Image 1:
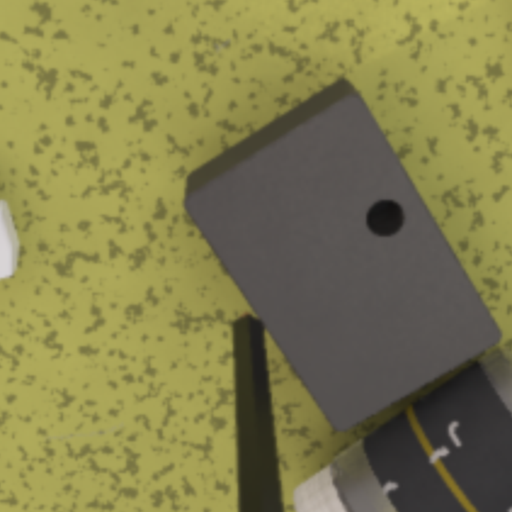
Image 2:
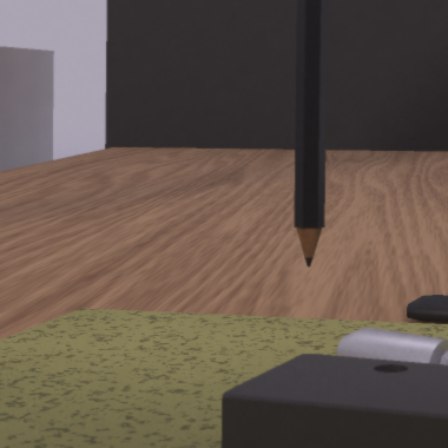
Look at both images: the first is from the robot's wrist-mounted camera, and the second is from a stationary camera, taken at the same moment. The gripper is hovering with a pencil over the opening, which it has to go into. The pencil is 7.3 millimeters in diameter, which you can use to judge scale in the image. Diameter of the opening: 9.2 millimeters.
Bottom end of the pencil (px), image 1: (246, 313)
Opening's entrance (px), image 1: (385, 218)
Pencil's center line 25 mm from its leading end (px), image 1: (250, 362)
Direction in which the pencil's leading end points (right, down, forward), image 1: [-0.04, -0.32, 0.95]
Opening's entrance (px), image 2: (391, 368)
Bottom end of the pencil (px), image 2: (308, 266)
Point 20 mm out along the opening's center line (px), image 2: (392, 292)
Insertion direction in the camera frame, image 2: [-0.02, 1.00, 0.02]
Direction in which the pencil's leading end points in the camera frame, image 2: [-0.02, 1.00, 0.02]
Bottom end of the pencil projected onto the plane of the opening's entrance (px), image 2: (306, 396)
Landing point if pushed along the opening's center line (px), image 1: (243, 264)
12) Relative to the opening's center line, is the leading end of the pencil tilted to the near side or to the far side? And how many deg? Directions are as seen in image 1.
0°
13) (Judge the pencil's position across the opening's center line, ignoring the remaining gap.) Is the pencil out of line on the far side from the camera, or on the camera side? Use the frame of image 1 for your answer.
On the far side from the camera, 1.4 mm.
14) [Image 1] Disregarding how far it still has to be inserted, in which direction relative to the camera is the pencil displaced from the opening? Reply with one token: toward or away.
away
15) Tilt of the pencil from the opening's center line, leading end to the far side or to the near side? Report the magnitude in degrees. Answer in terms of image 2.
0°
